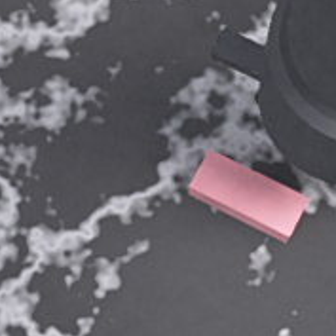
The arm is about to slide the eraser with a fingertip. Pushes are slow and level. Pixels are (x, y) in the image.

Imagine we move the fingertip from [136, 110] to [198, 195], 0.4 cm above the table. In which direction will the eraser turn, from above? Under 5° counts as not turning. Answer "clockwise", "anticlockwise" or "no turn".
anticlockwise
